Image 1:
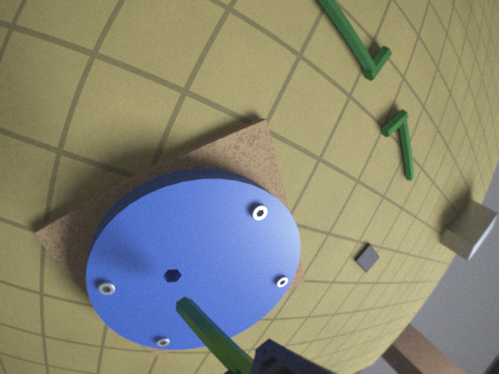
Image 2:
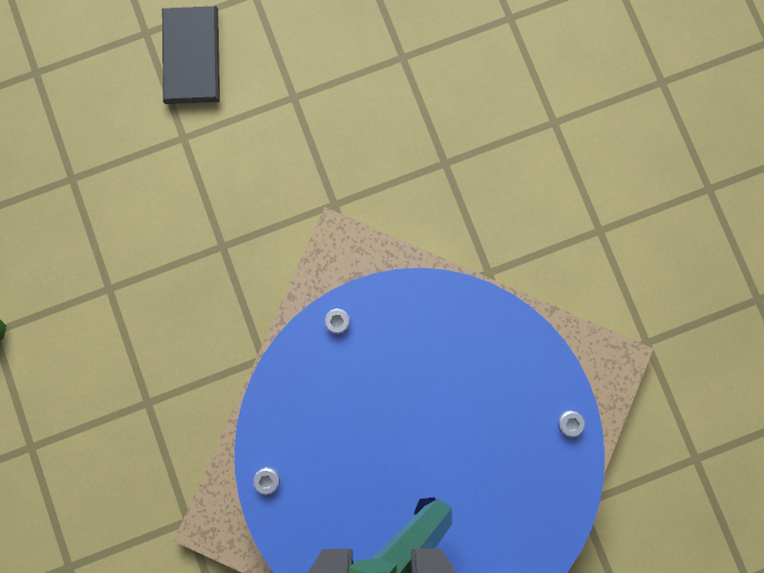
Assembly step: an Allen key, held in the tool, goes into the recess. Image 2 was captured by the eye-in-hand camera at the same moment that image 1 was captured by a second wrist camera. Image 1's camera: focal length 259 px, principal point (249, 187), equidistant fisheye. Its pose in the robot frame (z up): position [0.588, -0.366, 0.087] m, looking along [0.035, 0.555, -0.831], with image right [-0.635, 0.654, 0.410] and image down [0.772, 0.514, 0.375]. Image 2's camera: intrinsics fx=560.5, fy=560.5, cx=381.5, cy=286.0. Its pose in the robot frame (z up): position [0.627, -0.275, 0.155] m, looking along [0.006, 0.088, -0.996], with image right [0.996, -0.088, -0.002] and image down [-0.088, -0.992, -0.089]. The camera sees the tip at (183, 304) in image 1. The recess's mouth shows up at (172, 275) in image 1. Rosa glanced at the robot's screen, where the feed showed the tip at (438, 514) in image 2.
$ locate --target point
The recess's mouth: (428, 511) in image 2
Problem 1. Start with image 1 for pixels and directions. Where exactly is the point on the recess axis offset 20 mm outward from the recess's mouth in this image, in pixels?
(184, 316)
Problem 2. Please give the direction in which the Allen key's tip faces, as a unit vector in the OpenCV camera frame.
[-0.63, -0.19, 0.75]
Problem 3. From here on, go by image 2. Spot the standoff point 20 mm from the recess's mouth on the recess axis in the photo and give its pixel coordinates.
(436, 541)
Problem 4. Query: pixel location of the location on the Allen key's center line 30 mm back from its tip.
(405, 554)
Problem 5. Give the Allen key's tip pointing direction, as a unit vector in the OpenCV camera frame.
[0.29, 0.16, 0.94]
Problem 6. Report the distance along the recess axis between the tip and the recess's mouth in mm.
12.1 mm
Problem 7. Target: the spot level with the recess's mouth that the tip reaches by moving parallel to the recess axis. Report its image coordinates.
(434, 498)
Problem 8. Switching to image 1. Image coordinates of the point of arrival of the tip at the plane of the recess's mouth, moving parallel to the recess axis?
(176, 281)
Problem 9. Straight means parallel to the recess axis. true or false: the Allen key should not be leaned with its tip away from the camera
true
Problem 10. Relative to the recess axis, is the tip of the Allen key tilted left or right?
Left
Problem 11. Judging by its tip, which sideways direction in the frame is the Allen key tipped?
Left
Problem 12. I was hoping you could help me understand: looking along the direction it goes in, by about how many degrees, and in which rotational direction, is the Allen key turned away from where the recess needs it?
24° counterclockwise
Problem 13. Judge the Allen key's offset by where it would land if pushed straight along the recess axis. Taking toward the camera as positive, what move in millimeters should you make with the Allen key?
3.1 mm
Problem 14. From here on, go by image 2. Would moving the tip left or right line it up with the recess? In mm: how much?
Left, 2.1 mm
